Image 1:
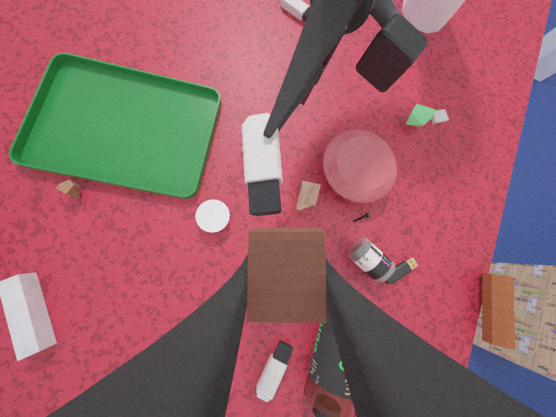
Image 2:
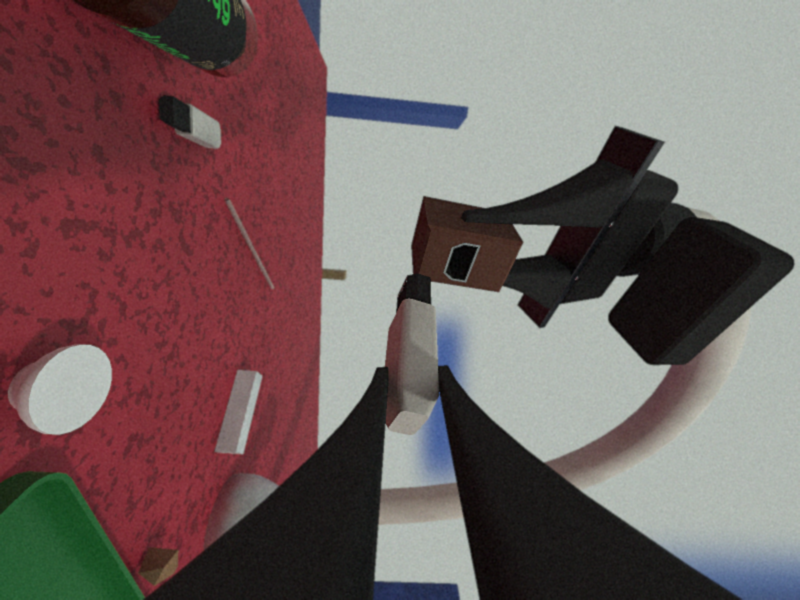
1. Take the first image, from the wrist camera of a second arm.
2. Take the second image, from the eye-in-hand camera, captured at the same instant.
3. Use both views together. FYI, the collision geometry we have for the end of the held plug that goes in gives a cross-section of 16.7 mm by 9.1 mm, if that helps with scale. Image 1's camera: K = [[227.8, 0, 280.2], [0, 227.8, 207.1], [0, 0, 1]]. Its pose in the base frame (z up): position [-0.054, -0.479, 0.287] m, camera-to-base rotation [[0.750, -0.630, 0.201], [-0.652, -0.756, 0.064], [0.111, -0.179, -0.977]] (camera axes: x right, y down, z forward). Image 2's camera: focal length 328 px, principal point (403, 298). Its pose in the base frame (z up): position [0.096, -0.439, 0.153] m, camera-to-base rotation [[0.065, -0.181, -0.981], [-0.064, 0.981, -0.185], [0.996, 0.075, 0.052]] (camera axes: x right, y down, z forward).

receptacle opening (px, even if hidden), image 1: (284, 231)
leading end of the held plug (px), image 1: (266, 213)
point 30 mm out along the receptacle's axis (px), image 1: (284, 168)
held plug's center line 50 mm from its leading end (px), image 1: (260, 131)
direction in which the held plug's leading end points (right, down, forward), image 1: [0.08, 0.98, -0.20]
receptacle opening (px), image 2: (460, 262)
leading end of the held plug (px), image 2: (412, 288)
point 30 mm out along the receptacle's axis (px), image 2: (472, 307)
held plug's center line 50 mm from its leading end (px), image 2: (408, 396)
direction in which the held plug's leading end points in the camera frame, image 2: [0.04, -0.68, 0.73]
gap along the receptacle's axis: 10.5 mm
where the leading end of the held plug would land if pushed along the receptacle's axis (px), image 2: (411, 273)
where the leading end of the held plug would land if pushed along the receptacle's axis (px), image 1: (266, 233)

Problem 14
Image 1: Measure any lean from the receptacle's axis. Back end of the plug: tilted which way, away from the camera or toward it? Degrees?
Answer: Away from the camera, 3°

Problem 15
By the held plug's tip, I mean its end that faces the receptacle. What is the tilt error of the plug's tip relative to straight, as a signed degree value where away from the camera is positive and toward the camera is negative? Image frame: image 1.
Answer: -3°

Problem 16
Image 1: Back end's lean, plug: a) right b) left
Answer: b

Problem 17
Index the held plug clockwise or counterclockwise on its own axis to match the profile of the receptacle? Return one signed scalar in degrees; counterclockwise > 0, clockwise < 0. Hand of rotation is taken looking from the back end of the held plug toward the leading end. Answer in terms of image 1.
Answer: +9

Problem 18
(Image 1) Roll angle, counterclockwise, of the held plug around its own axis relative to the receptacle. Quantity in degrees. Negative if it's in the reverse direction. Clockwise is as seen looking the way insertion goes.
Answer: -9

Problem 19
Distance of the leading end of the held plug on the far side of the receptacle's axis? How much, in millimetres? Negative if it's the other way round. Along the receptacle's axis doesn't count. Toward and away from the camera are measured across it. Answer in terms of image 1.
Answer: +19.5

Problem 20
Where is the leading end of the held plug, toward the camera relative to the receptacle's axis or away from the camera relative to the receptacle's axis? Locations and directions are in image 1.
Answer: away

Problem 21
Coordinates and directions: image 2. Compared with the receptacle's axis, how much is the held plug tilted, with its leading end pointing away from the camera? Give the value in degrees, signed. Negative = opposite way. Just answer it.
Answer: -3

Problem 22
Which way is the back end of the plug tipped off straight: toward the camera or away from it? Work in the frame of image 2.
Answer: The back end is tipped away from the camera.
